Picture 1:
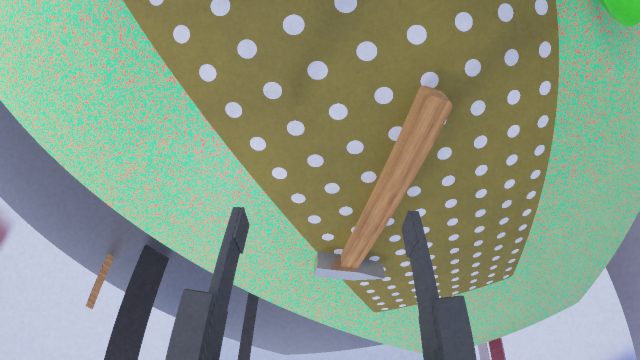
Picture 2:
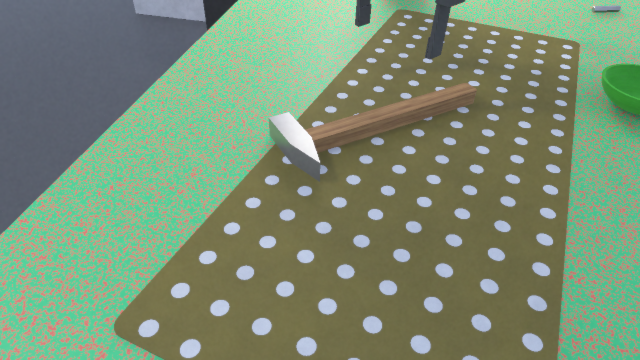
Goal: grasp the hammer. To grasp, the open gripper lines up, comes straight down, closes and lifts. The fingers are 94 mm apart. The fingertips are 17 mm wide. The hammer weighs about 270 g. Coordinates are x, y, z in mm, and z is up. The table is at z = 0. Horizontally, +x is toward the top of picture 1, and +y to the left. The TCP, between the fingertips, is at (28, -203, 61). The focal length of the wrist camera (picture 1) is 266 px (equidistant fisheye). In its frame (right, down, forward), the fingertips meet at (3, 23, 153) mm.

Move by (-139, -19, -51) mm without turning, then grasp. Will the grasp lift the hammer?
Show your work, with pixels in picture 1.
Open fingertips: (299, 259) and (382, 260)
Their height above the table: 10 mm
Way in: clear.
The fingers overlap it by 11 mm from their tips.
Width at the pads: 50 mm
Once gripped, the pads press on it about 10° from head-on.
Weight: about 270 g
Center of mass: (348, 260), 11 mm horizontally from the middle of where it's gripped
The pads can hold that.
Answer: Yes

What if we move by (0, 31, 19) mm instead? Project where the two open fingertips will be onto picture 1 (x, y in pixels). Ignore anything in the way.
(191, 238) and (354, 247)

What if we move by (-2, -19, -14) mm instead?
(281, 201) and (427, 204)
